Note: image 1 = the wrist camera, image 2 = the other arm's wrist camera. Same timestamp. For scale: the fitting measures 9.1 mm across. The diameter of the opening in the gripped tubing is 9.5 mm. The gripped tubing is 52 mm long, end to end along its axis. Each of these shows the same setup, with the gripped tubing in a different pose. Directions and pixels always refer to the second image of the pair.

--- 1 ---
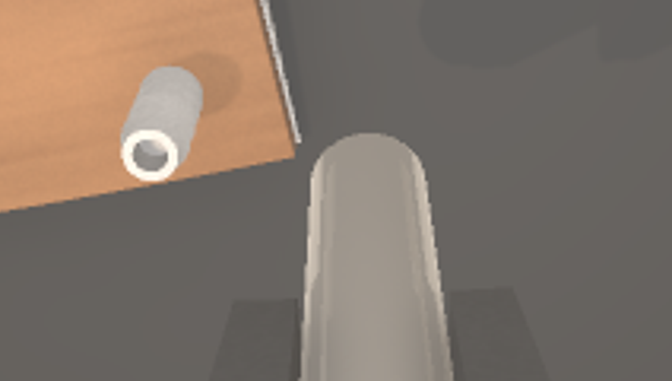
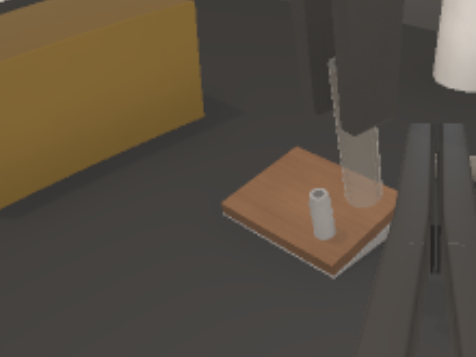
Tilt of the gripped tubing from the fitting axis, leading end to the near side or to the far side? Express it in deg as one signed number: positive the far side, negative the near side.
0

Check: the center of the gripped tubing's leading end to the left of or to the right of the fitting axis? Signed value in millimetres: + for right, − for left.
+16

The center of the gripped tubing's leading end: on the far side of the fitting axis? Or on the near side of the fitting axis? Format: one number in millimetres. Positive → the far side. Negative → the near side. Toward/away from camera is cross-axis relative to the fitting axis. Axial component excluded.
-21

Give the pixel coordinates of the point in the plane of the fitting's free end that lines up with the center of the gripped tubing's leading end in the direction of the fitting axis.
[367, 225]

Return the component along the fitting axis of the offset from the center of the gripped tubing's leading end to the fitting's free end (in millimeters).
14 mm

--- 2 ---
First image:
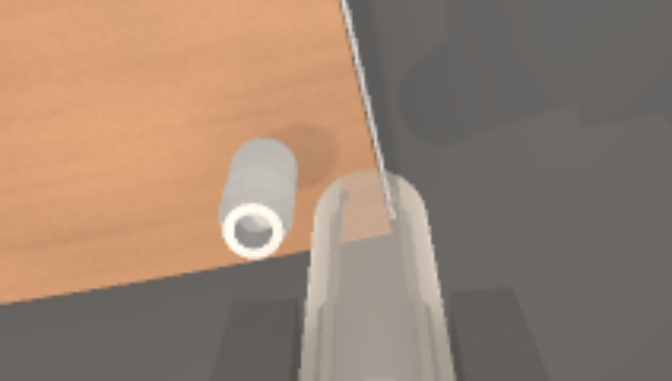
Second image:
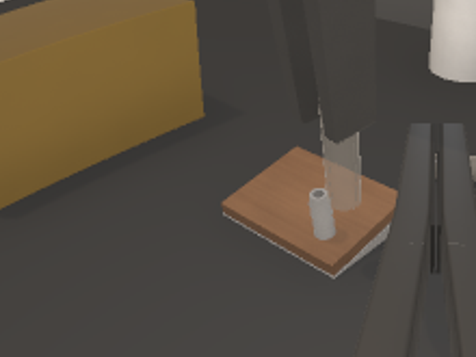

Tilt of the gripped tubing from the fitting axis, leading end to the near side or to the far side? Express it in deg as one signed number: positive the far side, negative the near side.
-2

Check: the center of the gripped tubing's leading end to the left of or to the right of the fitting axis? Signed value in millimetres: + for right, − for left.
+9

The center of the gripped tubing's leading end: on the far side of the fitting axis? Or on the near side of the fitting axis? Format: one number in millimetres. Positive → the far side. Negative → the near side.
-10

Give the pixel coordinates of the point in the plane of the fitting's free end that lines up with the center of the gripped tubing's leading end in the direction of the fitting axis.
[345, 207]

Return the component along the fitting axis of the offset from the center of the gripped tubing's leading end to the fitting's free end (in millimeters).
4 mm

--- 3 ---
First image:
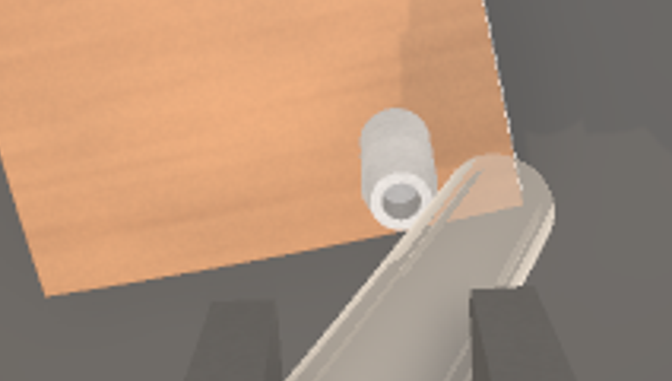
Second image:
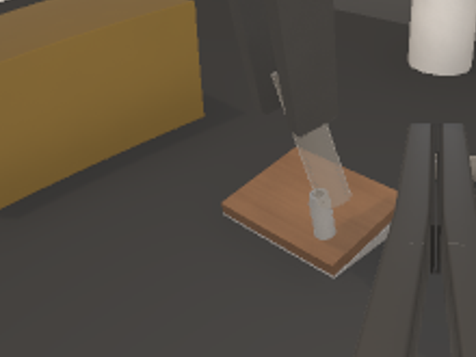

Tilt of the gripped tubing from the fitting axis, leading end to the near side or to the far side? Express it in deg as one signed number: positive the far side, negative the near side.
-17

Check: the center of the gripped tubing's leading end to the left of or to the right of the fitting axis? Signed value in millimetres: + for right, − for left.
+6

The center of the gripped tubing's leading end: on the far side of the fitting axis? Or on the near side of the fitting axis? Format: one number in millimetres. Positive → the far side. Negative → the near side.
-9

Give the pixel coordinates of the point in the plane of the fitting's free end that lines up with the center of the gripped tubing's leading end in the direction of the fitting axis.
[336, 206]

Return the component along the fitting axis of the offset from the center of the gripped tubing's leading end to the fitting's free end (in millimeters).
3 mm
